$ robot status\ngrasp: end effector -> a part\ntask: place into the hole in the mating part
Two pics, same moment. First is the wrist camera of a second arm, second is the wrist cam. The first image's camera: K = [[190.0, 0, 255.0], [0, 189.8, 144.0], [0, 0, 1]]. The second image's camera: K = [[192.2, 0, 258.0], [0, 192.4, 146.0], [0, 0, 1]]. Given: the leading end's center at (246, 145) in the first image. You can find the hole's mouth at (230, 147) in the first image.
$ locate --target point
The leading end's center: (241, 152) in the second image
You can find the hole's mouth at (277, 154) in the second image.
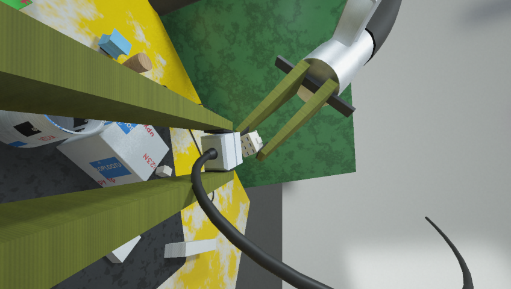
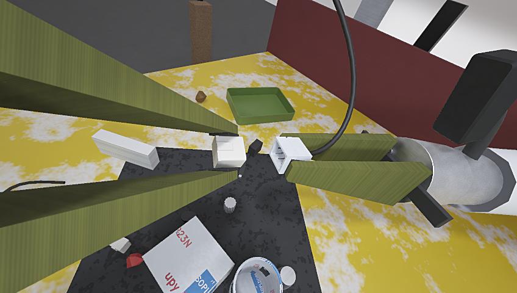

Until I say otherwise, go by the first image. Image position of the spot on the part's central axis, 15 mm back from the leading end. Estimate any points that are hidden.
(252, 143)

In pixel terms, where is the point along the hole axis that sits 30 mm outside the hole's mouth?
(246, 142)

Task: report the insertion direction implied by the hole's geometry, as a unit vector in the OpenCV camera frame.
[-0.36, 0.15, -0.92]

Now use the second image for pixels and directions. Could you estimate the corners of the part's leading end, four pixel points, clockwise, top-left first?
(242, 135), (246, 159), (240, 167), (237, 145)

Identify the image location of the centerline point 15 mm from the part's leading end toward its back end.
(221, 151)

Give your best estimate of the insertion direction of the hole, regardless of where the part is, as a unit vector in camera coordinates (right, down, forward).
[0.91, 0.02, 0.41]

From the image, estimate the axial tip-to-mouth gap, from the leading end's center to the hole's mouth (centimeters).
2.90 cm

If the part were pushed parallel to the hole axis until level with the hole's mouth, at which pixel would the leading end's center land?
(276, 152)

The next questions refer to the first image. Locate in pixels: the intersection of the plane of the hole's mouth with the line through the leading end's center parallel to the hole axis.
(230, 151)

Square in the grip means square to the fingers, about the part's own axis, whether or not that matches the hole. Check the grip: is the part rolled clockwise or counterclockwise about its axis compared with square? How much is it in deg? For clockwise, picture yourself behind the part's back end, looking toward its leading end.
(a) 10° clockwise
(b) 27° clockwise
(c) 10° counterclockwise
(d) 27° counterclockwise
d

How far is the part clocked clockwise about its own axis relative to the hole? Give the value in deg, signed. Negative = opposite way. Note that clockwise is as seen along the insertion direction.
21

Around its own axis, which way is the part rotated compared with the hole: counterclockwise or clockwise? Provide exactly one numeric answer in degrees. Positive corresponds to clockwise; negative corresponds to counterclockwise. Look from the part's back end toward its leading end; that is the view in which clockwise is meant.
21
